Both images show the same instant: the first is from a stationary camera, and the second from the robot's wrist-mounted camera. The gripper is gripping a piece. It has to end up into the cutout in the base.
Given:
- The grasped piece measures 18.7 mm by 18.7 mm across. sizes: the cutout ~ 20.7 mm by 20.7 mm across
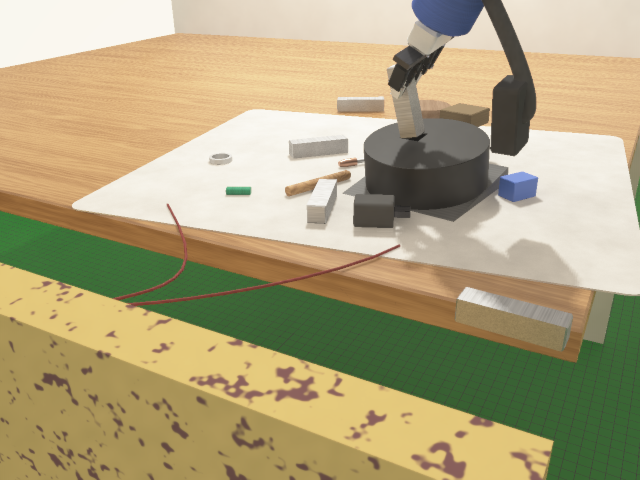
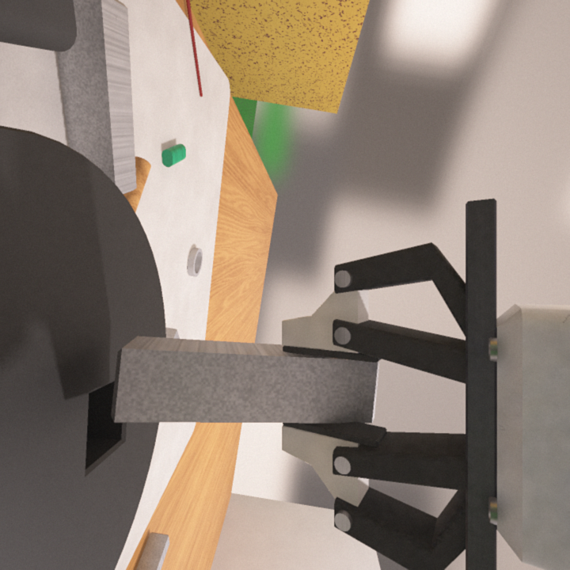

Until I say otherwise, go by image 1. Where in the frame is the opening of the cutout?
(413, 135)
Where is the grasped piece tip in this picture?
(413, 135)
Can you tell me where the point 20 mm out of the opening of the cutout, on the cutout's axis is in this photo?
(413, 117)
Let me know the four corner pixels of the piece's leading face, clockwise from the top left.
(402, 138), (410, 134), (423, 132), (416, 137)
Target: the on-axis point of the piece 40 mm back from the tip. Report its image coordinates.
(405, 97)
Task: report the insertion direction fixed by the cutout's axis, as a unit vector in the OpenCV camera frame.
[0.11, 0.84, 0.52]
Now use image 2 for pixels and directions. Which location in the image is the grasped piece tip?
(122, 374)
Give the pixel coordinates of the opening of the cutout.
(109, 419)
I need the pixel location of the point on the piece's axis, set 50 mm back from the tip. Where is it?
(295, 380)
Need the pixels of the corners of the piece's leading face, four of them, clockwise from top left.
(117, 351), (131, 340), (126, 394), (111, 415)
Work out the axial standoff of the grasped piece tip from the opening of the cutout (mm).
7.1 mm
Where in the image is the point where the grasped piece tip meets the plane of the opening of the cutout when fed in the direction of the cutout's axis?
(96, 374)
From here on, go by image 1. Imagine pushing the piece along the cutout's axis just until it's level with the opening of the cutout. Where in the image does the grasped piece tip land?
(413, 142)
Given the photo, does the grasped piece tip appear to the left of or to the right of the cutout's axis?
Left
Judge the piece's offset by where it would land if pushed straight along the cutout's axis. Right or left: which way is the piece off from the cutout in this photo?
It's off to the left.
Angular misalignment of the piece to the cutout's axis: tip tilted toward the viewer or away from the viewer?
Toward
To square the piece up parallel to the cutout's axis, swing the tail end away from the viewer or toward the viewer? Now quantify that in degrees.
Toward, 10°
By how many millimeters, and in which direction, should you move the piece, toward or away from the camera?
17.1 mm away from the camera
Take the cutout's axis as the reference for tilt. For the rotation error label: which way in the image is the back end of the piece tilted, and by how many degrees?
Left, 10°
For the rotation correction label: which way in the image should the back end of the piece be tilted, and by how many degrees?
Right, 10°
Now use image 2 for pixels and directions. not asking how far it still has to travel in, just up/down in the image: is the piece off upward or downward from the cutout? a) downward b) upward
b
